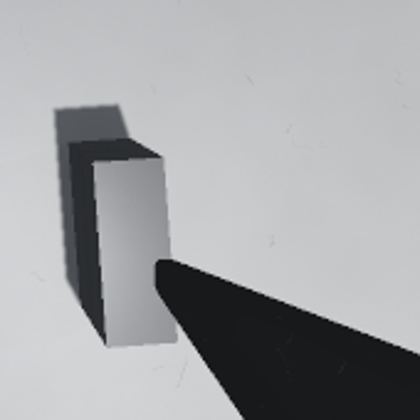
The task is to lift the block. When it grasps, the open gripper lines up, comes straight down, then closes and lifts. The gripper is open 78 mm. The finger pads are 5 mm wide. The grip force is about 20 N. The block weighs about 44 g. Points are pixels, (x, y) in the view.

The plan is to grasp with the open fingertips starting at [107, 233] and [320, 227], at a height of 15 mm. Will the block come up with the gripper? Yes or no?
No
